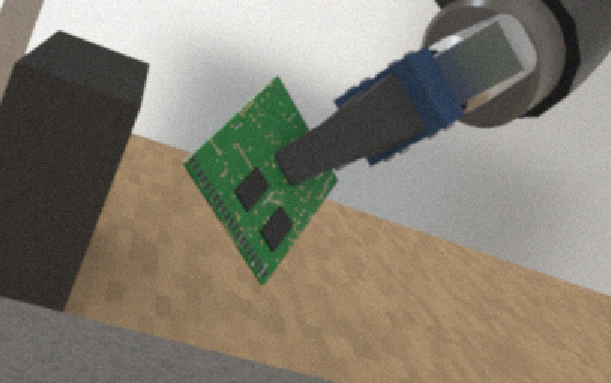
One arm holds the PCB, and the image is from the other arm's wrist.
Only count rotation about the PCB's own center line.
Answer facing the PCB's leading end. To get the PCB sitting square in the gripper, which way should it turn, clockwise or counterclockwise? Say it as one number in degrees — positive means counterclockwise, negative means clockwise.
10
